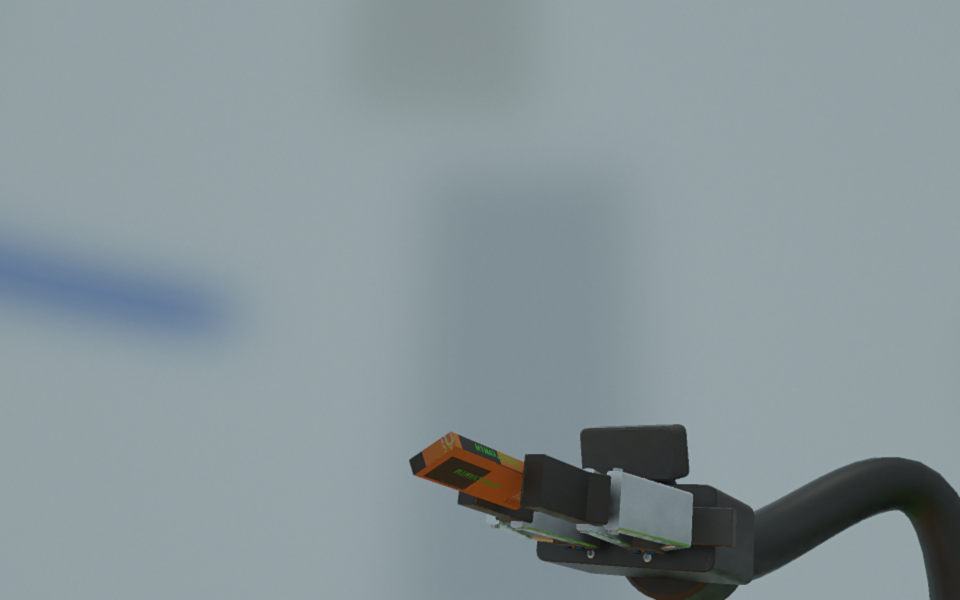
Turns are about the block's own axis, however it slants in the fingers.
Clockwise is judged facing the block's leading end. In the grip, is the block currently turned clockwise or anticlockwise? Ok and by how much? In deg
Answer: 30 degrees anticlockwise
